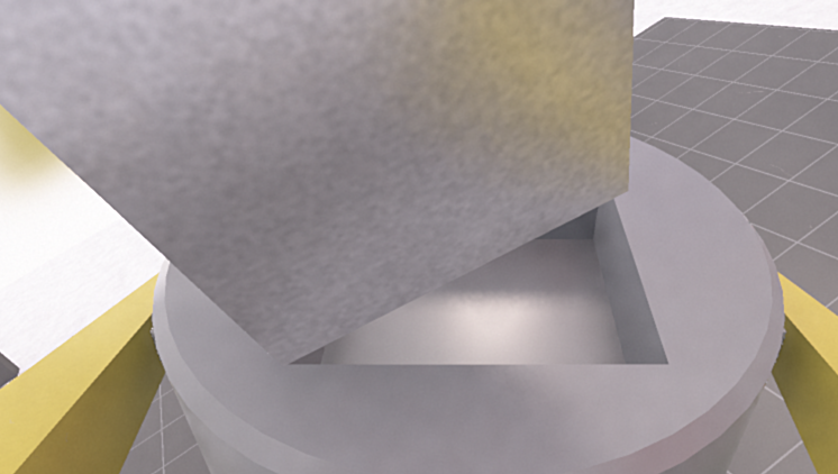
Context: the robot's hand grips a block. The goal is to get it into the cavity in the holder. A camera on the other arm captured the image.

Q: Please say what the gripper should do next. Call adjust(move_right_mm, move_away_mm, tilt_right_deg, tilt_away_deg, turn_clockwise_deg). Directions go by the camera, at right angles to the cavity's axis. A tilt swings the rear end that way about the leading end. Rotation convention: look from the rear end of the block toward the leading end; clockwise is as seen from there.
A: adjust(11.1, 4.0, 12, 18, 23)
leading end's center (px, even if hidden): (393, 160)
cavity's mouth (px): (473, 247)
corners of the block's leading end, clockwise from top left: (216, 133), (468, 15), (618, 193), (290, 360)
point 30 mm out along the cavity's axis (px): (474, 60)
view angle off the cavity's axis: 53°
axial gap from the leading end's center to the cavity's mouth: 18.1 mm
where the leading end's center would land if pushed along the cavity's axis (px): (402, 265)
